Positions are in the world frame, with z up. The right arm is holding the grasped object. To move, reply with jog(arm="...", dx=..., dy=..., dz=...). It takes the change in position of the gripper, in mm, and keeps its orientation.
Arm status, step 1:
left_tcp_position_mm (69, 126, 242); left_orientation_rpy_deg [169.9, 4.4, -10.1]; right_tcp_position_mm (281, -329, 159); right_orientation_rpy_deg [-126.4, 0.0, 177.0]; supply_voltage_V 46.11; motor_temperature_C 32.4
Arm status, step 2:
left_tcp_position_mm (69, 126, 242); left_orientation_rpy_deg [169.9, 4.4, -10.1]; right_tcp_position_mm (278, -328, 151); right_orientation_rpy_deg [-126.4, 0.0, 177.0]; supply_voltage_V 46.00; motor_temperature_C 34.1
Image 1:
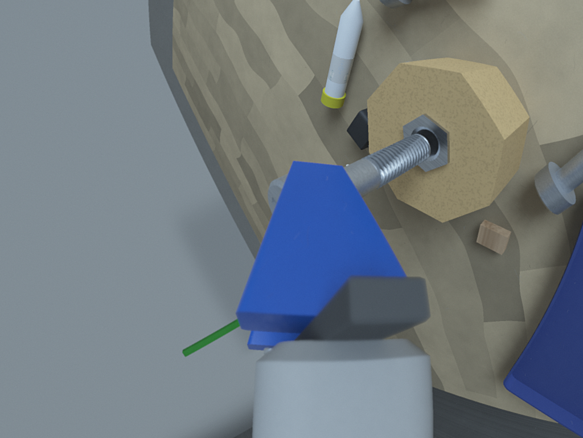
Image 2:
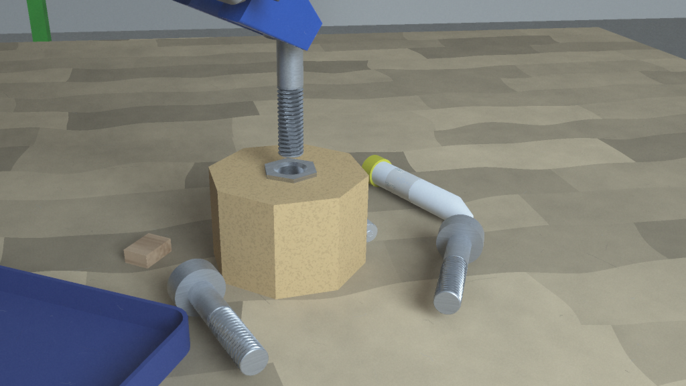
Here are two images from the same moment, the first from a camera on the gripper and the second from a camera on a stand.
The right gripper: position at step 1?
(281, -329, 159)

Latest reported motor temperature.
34.1 C

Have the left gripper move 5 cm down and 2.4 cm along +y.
jog(arm="left", dx=0, dy=24, dz=-50)

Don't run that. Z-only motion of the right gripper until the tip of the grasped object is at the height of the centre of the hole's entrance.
jog(arm="right", dx=0, dy=0, dz=-11)
